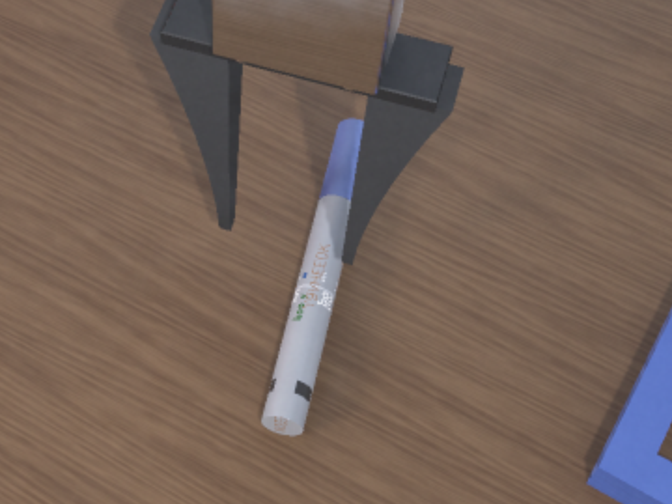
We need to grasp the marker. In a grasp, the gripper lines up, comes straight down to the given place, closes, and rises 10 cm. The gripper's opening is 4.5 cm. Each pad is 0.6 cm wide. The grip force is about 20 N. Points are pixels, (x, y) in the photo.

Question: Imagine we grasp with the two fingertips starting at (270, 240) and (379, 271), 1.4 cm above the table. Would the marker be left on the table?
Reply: Yes.
